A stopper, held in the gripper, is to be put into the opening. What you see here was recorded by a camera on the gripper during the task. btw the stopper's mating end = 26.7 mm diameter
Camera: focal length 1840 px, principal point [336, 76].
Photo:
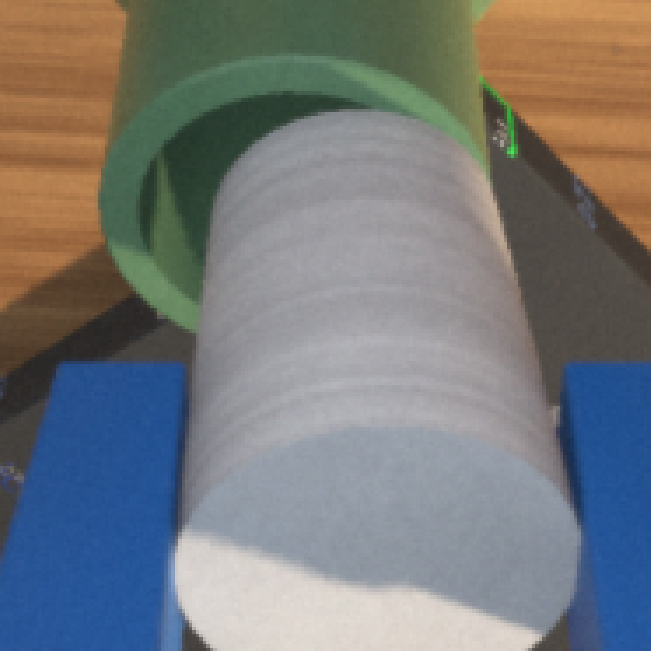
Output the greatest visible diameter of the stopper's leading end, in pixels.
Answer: 284 px
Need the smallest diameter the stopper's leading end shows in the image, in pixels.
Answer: 218 px
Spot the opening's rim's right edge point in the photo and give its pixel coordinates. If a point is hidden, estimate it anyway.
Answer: [453, 218]
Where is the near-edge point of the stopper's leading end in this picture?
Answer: [356, 109]
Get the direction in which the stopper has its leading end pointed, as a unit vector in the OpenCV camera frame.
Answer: [-0.04, -0.58, 0.82]
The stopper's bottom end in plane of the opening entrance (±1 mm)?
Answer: Yes
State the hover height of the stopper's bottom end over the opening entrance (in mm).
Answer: 1 mm
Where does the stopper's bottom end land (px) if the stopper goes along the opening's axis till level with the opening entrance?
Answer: [354, 219]
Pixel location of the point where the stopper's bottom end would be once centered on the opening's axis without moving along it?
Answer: [295, 222]
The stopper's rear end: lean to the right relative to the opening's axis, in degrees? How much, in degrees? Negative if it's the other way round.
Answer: 2
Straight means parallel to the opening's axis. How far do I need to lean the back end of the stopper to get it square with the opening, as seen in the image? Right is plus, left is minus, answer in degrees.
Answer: -2°
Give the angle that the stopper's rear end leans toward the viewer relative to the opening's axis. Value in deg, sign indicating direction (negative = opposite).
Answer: 1
